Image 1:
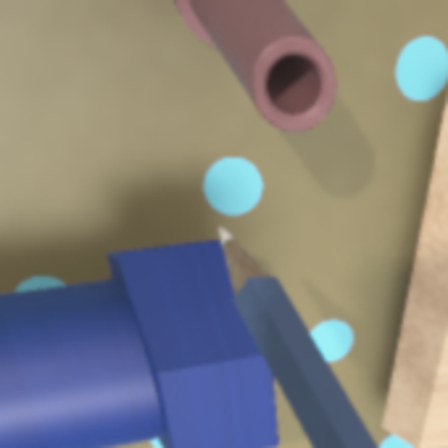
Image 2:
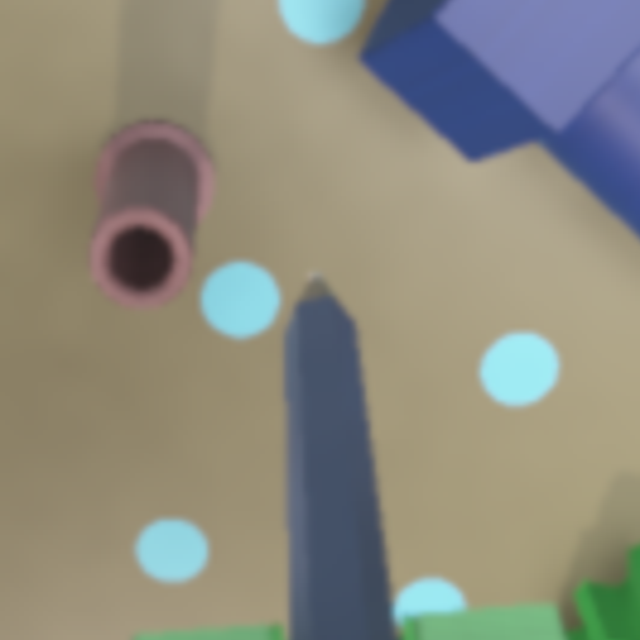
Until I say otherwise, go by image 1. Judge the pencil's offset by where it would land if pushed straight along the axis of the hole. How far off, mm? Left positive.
17.2 mm
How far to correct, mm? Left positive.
-17.2 mm
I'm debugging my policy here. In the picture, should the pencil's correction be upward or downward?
Upward
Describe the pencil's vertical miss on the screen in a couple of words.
Too far down
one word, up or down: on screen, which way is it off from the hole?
down
